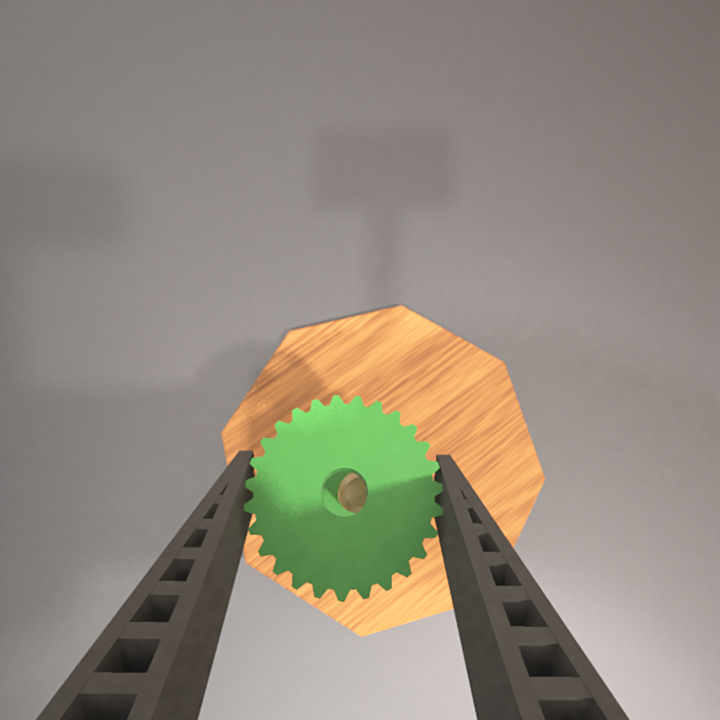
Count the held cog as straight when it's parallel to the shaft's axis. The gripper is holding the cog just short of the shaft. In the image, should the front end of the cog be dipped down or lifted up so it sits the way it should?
up
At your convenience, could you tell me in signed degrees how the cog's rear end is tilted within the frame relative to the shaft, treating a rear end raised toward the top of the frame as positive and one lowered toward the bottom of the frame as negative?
+3°
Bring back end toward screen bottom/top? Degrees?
Toward screen bottom, 3°
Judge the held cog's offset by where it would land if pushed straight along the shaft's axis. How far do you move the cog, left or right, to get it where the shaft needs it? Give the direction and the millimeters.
4.7 mm right
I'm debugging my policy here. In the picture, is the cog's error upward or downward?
Downward
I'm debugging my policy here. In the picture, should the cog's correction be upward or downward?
Upward
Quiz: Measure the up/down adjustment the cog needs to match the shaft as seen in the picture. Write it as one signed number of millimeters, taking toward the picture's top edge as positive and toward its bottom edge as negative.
+0.7 mm
